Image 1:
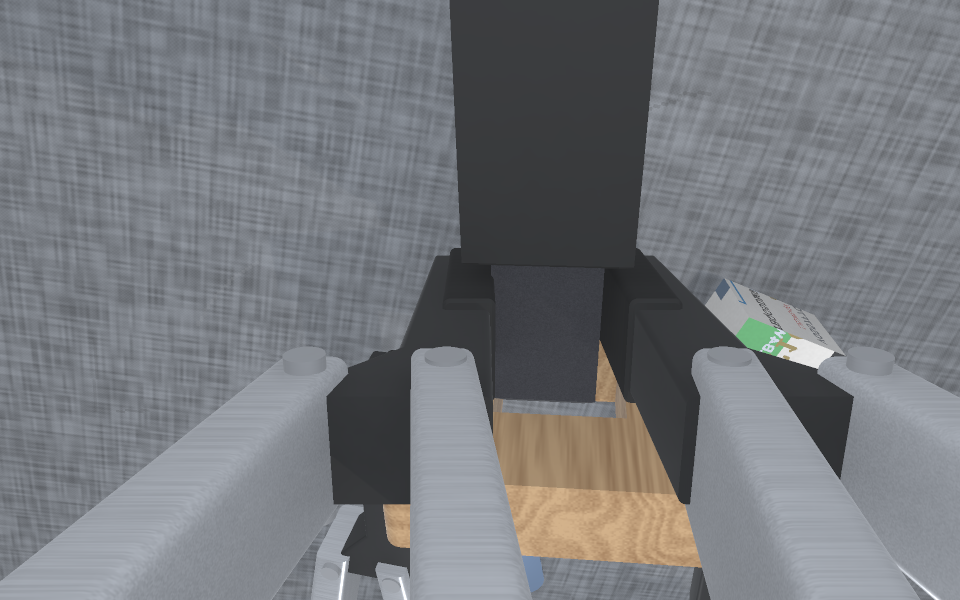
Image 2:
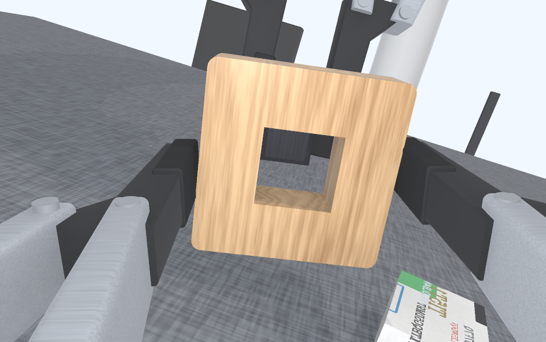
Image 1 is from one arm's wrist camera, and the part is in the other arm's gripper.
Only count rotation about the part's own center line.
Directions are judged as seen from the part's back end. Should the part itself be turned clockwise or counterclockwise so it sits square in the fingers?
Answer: Counterclockwise
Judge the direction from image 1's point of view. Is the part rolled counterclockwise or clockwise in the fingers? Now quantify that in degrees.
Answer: 7.9° counterclockwise
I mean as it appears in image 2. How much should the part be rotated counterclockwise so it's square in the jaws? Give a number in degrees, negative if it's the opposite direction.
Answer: 7.9
